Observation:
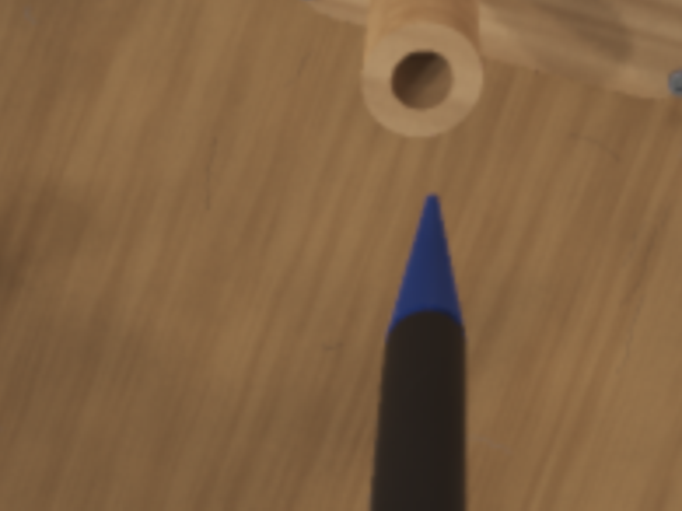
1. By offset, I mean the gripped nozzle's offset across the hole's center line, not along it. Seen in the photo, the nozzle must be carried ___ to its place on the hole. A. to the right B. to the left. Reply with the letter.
B

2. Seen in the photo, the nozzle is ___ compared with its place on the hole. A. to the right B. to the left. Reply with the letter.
A

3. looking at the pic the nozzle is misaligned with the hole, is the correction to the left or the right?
to the left

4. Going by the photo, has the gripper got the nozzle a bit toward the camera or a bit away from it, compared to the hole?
A bit away from the camera, 0.9 mm.

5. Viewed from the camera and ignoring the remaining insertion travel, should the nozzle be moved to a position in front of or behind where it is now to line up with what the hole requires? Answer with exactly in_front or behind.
in_front

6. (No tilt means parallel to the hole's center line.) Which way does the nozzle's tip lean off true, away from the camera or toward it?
Away

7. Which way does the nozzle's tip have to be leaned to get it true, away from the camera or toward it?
Toward

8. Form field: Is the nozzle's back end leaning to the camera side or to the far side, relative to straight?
The back end leans 7° to the camera side.
